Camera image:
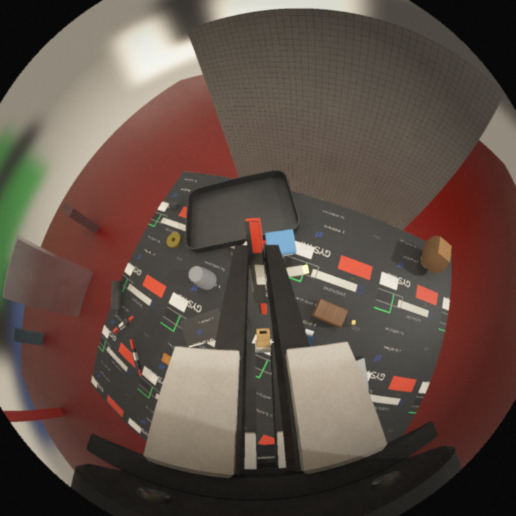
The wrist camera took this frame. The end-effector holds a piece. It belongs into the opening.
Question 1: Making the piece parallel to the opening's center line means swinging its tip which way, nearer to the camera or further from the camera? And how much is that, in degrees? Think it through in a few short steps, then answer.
Tip at (263, 312)
50 mm back along its center line: (257, 266)
If it were straight, that would be at (264, 262)
The difference has a component of 4.2 px nearer to the camera
At about 0.66 px/mm, that's 4.2 / 0.66 = 6.4 mm
Its rear end leans asin(6.4 / 50) = 7° that way, so its tip points further from the camera
Answer: nearer, 7°

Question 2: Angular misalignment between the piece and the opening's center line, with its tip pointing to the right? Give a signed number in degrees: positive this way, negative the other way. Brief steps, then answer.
Tip at (263, 312)
50 mm back along its center line: (257, 266)
If it were straight, that would be at (264, 262)
The difference has a component of 6.4 px to the left
At about 1.41 px/mm, that's 6.4 / 1.41 = 4.5 mm
Its rear end leans asin(4.5 / 50) = 5° that way, so its tip points to the right
Answer: 5

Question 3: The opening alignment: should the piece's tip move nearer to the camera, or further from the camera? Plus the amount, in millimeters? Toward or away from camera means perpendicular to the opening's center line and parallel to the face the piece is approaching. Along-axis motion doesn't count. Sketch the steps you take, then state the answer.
Tip at (263, 312), opening at (263, 332)
Gap along the axis ≈ 17.8 mm
Pushed straight in, it lands at (263, 326)
Its miss has a component of 5.6 px further from the camera
Scale that way ≈ 0.79 px/mm
Offset = 5.6 / 0.79 = 7.1 mm
Answer: nearer, 7.1 mm

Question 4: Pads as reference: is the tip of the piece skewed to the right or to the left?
right

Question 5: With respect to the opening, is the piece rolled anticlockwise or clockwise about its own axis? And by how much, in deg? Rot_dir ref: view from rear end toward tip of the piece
Can't tell exactly from this view: probably between 39° clockwise and 11° anticlockwise. A closer look or another angle would help.

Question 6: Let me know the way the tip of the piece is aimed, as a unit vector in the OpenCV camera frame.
[0.10, 0.84, 0.53]

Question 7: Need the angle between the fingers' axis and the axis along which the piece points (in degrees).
83°

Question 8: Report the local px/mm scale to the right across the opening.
1.1

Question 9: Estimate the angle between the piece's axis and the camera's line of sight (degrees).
40°
